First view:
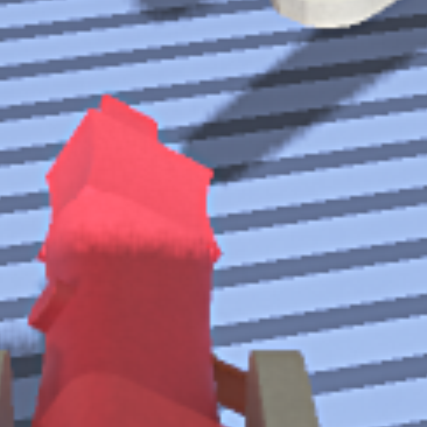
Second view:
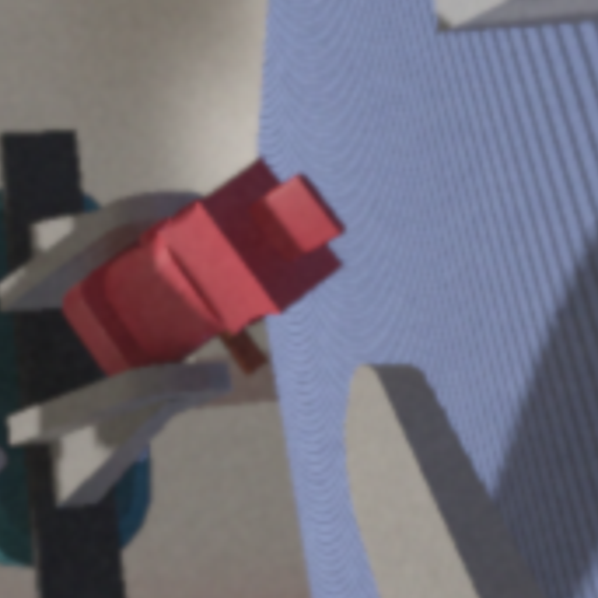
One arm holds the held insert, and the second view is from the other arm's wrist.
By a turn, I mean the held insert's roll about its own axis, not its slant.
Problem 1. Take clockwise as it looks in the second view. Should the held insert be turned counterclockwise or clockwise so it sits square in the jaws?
Clockwise
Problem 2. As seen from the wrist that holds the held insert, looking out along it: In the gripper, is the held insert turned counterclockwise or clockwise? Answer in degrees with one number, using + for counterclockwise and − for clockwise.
-31
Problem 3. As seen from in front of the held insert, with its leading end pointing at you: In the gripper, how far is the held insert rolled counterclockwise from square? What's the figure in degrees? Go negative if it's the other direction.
31
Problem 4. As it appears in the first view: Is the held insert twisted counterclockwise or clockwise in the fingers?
Clockwise
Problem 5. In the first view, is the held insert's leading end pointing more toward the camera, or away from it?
Away
